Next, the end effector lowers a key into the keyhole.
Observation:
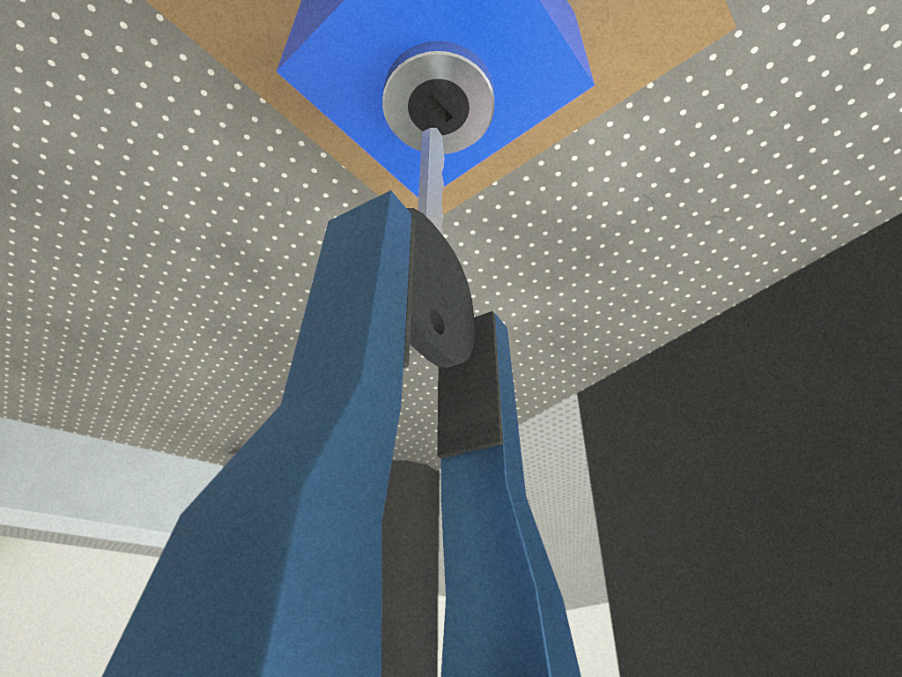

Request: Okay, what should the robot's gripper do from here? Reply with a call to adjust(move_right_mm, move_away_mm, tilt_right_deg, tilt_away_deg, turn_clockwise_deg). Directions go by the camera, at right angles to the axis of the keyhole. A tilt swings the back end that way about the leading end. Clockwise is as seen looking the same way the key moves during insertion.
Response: adjust(0.4, -0.4, 0, 0, -10)
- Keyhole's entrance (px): [438, 108]
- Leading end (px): [435, 134]
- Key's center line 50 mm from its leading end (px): [428, 339]
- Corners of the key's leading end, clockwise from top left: [429, 132], [436, 128], [442, 135], [434, 139]
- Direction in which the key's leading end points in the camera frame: [0.01, -0.81, 0.58]

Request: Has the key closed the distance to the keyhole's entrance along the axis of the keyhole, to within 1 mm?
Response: No
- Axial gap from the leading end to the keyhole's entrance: 8.4 mm
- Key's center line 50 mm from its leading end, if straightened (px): [429, 340]
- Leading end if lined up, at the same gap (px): [437, 132]
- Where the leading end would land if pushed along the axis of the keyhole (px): [436, 109]
